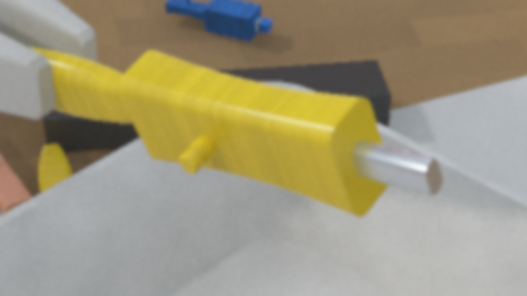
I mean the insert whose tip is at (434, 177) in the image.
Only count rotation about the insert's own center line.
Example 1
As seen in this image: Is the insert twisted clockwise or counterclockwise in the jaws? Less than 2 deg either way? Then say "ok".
counterclockwise

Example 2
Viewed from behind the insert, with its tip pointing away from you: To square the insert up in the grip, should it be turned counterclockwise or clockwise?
counterclockwise

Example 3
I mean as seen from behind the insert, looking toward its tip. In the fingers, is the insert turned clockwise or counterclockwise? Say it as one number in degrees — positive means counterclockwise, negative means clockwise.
-13.7
